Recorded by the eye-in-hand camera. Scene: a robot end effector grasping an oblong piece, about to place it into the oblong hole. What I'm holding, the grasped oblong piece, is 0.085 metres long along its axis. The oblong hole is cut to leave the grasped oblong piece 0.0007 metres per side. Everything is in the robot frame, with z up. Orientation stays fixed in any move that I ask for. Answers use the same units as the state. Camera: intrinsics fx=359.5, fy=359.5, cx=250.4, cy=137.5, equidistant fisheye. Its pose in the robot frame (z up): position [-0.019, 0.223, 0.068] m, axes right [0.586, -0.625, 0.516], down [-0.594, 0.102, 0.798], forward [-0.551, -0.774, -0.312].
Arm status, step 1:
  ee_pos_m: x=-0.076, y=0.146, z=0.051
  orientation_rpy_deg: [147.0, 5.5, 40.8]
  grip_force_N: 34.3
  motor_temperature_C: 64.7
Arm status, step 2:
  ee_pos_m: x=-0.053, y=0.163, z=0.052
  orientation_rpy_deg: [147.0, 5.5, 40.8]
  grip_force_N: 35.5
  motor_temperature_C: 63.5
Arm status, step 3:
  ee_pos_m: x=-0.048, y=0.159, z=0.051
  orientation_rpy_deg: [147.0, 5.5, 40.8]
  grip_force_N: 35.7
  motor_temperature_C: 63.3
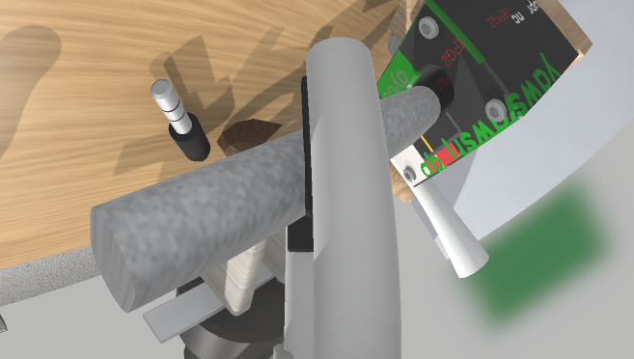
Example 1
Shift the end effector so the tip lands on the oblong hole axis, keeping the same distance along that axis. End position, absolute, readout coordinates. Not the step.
x=-0.050, y=0.157, z=0.048

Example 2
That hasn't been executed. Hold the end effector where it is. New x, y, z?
x=-0.048, y=0.159, z=0.051
